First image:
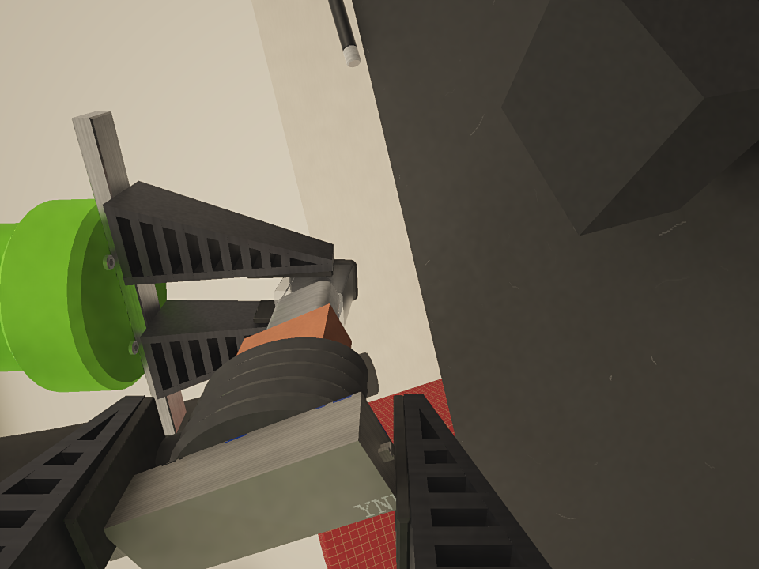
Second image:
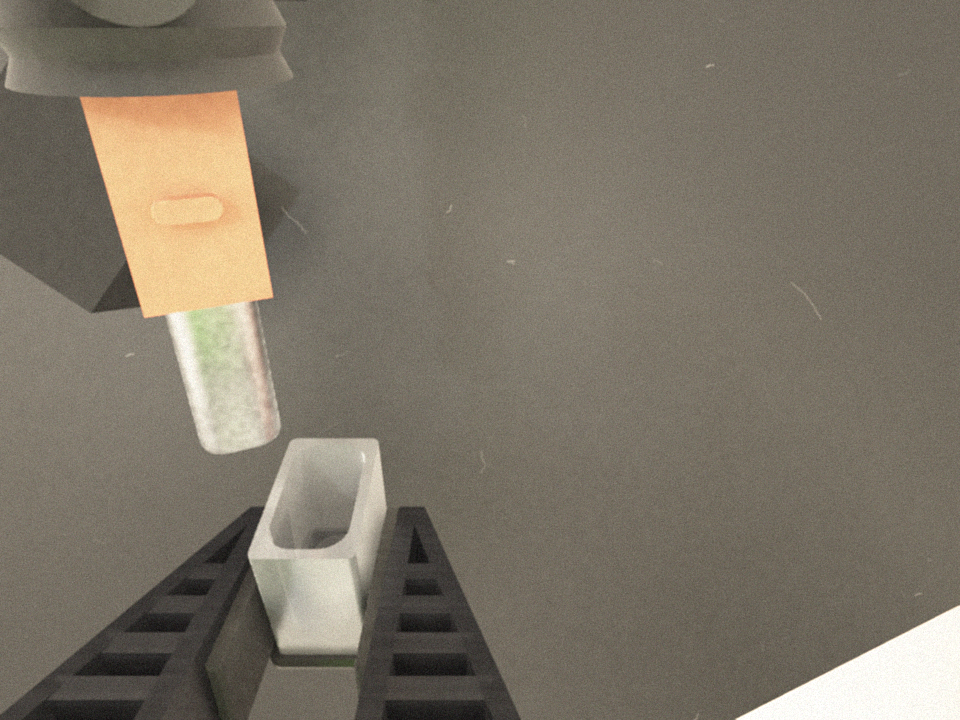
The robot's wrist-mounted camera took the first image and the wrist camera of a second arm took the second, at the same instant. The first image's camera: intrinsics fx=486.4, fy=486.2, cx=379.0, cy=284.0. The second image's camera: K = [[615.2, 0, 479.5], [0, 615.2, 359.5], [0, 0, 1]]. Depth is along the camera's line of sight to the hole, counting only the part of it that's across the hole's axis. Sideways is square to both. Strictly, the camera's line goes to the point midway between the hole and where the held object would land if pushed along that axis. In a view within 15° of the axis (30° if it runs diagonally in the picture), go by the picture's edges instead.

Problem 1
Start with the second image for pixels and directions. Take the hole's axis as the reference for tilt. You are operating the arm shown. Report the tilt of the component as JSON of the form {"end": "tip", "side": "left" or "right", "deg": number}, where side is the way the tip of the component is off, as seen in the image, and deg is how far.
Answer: {"end": "tip", "side": "left", "deg": 2}
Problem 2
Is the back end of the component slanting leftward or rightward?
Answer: It slants rightward.
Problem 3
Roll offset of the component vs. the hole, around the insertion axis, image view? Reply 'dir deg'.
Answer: ccw 24
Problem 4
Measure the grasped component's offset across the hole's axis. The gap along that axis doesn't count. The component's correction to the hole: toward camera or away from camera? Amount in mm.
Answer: Toward camera, 7.4 mm.
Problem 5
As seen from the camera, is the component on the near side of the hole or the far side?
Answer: far
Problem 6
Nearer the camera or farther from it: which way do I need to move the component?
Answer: Nearer the camera.
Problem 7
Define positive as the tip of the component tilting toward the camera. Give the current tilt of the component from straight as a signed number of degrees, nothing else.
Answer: 5
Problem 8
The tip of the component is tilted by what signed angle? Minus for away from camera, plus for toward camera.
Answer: +5°
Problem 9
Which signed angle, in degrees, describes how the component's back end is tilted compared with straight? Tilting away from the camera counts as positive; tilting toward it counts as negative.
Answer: +5°
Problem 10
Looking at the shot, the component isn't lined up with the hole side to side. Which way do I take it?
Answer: Right
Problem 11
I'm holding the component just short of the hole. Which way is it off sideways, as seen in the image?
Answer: Left.
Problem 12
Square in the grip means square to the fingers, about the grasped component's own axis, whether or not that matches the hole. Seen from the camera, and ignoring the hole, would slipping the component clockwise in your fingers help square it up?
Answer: Yes
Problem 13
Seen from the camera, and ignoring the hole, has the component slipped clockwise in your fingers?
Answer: No
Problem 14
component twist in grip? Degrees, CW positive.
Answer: -24°
